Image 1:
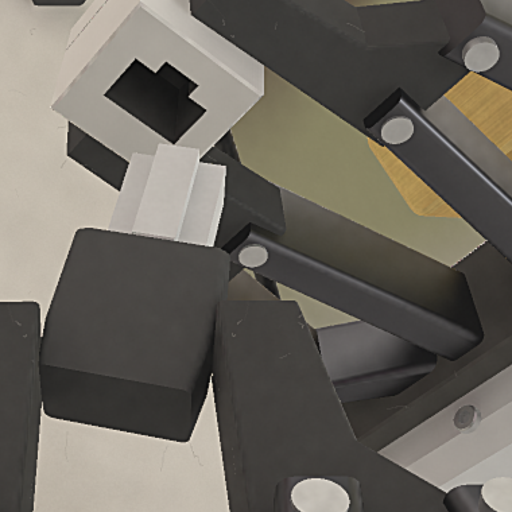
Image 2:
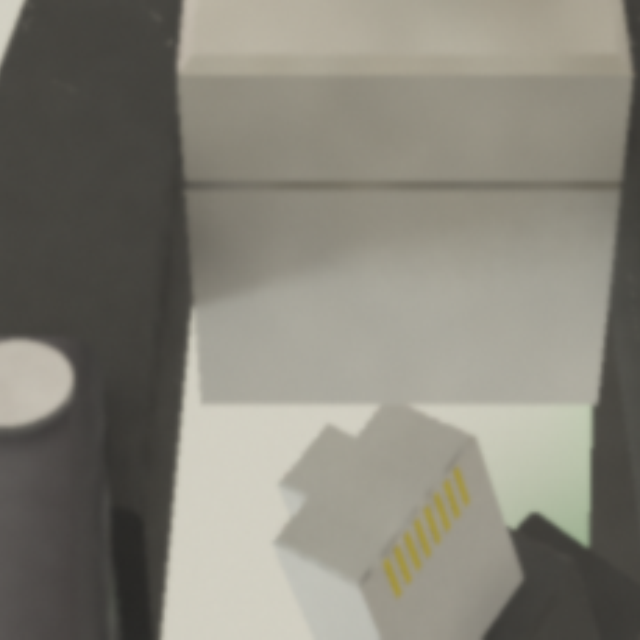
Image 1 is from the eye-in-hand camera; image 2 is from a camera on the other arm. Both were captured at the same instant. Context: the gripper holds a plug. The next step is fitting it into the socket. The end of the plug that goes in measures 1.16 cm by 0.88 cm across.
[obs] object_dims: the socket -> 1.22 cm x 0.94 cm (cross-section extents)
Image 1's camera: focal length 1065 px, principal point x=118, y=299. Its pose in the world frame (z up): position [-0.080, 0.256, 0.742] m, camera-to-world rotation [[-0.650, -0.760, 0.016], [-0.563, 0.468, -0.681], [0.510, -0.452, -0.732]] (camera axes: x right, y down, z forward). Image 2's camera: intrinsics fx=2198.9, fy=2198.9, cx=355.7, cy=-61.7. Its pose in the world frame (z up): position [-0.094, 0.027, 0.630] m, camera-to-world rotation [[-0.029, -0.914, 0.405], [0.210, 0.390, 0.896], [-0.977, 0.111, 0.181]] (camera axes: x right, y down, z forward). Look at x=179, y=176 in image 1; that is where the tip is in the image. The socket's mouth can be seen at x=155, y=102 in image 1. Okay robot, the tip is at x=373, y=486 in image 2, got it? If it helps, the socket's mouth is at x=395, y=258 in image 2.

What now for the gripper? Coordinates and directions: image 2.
Swing the plug's rear end 14° left, pivoting on its tip. Roll it 37° clockwise, as seen from its rear end. Shift the plug 1.1 mm right and 4.2 mm away from the camera. Then slide it straight in.
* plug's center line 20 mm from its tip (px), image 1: x=143, y=300
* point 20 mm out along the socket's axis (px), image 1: x=143, y=189
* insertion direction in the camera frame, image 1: [0.09, -0.66, 0.75]
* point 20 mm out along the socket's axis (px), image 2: x=392, y=482
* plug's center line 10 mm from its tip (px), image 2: x=411, y=585
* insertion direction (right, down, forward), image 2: [0.00, -0.77, -0.63]
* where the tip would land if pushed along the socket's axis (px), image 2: x=374, y=316
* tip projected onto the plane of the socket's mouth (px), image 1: x=184, y=114
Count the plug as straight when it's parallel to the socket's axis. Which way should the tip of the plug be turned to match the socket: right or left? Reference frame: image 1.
Left
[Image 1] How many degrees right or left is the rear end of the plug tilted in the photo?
8° left.
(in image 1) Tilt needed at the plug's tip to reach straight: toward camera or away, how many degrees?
Away, 11°
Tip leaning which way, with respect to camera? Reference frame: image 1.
Toward the camera.
